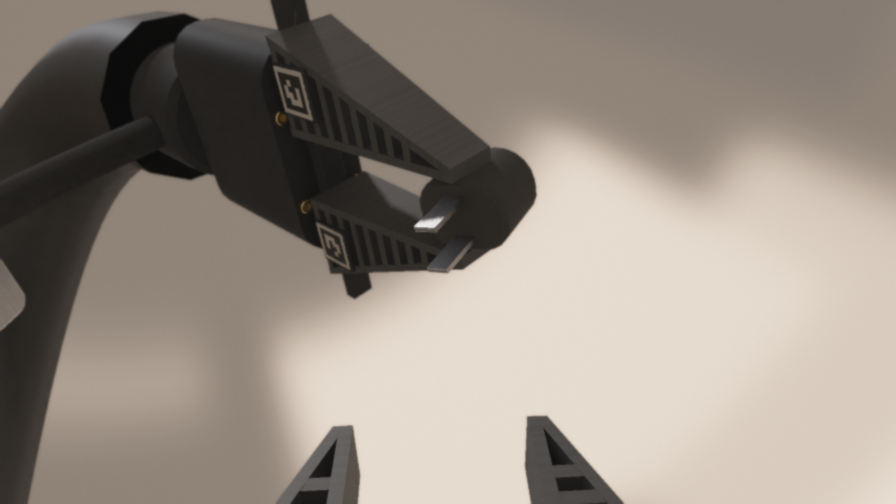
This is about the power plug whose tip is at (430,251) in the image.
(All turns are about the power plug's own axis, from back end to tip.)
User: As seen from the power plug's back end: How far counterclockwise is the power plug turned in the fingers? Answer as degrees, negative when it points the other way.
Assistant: -8
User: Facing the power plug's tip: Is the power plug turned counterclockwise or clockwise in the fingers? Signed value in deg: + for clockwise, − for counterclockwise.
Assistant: -8
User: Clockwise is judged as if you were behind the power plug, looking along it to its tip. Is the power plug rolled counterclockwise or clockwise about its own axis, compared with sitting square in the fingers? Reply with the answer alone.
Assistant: Clockwise
